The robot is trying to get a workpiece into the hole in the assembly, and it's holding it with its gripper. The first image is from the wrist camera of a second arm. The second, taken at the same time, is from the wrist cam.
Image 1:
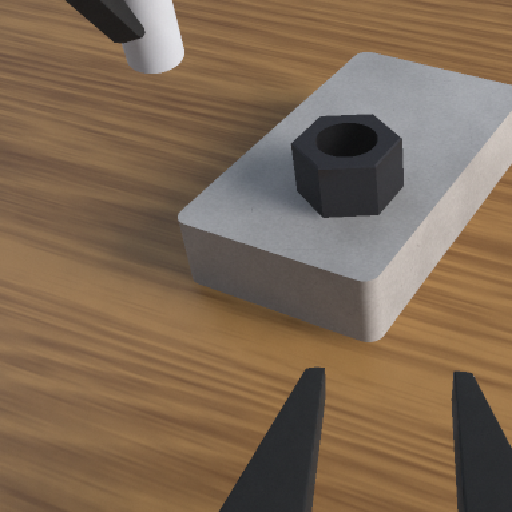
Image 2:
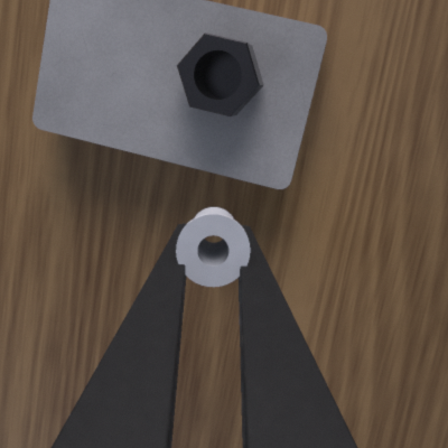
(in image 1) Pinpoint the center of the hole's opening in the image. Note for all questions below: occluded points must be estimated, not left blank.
(346, 139)
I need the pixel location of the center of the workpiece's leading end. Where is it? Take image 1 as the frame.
(155, 55)
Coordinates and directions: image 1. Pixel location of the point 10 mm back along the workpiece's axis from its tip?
(145, 17)
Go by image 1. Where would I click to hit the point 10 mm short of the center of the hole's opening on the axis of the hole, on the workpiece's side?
(343, 101)
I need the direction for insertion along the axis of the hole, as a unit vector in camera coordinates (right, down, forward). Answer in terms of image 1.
[0.01, 0.72, 0.69]
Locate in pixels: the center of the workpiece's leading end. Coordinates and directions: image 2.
(213, 229)
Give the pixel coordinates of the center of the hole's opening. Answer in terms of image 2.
(217, 75)
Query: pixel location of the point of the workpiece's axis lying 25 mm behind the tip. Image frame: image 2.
(213, 248)
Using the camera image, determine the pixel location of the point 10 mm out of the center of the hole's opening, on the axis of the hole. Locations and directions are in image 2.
(211, 74)
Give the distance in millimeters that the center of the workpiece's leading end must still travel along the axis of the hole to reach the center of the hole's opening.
17.3 mm
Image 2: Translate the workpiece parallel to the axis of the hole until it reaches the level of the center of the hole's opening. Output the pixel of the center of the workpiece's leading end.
(223, 216)
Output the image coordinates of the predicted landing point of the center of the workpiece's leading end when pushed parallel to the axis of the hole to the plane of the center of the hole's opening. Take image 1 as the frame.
(171, 122)
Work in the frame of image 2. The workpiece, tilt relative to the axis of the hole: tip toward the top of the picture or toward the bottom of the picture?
Down
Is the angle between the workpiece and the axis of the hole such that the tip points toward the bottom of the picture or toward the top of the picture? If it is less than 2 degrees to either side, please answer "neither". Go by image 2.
Down
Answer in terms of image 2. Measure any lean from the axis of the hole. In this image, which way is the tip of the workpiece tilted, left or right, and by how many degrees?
Left, 10 degrees
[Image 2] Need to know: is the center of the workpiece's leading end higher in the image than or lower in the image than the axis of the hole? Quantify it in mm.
Lower, 42.7 mm
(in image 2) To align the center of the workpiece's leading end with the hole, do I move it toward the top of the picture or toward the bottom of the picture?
Up
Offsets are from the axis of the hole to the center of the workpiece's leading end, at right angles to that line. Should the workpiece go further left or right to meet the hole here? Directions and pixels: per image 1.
right
